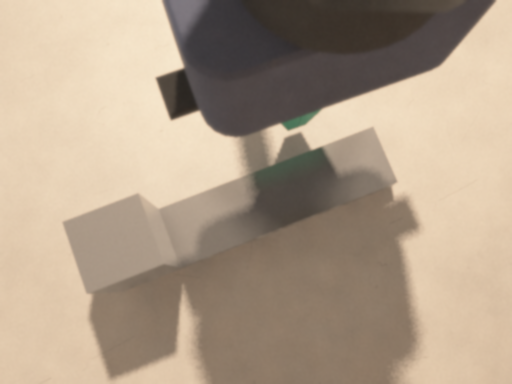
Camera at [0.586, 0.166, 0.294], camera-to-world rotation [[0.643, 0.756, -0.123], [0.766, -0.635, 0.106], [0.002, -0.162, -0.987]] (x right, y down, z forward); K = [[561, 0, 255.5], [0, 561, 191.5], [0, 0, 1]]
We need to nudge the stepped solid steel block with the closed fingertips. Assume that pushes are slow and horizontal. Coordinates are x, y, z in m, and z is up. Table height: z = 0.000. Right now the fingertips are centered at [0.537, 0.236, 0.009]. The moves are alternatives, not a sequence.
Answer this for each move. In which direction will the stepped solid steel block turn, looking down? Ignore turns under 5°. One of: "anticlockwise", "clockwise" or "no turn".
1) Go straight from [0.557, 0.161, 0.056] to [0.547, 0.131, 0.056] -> clockwise
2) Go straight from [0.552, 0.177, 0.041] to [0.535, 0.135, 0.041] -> no turn
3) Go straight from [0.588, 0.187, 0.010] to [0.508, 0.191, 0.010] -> anticlockwise
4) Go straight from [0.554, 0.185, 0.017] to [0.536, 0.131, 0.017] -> no turn
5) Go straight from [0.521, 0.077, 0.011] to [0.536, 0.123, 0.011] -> no turn
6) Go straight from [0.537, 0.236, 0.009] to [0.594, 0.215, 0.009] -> clockwise
